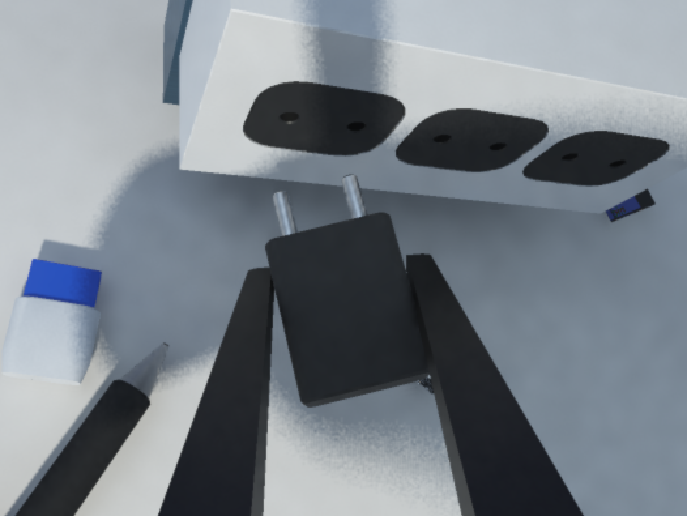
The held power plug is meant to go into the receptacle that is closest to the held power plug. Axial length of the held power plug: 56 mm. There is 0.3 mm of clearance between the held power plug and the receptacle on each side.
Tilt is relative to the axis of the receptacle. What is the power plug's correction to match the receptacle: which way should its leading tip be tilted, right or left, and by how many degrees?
Right, 10 degrees

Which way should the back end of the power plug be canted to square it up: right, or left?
It should be canted left.

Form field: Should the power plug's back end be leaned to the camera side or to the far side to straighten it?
The back end should be leaned 2° to the camera side.

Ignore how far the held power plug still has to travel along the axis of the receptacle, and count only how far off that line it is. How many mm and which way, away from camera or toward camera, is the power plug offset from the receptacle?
6.6 mm away from the camera.

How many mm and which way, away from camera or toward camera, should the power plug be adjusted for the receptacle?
6.6 mm toward the camera.

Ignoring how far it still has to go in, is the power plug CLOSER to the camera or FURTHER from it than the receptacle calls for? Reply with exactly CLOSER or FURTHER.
FURTHER

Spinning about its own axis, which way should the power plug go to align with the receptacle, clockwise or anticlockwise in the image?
It should go clockwise.

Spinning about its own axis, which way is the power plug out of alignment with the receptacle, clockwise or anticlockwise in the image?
It's out anticlockwise.

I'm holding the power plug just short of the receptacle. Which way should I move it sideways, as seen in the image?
Right.

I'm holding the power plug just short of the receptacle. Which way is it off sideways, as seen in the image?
Left.

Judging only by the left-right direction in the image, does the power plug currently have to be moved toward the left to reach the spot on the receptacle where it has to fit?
No
